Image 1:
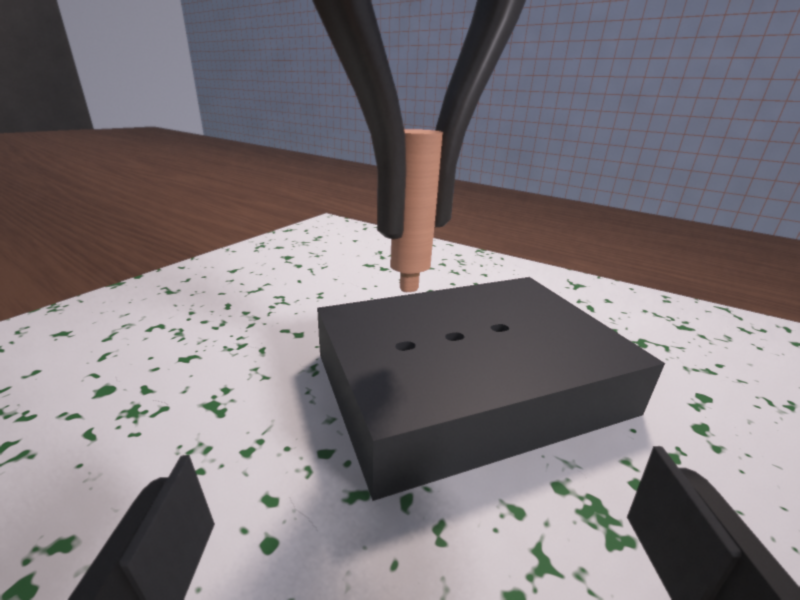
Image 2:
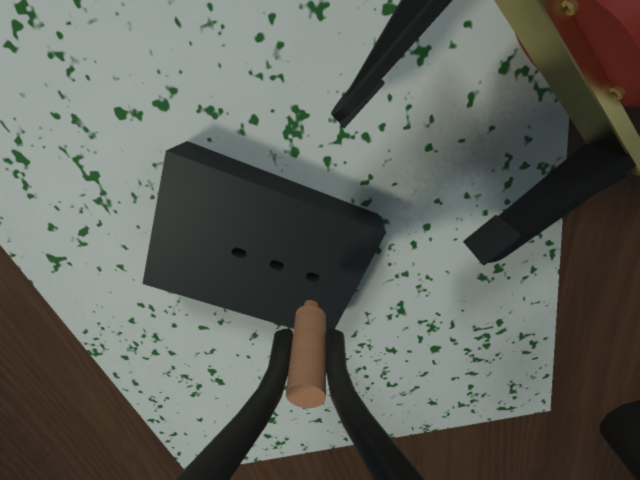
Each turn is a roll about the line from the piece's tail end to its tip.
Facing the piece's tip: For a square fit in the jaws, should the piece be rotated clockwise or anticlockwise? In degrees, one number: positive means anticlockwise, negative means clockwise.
-21

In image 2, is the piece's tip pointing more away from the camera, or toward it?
away
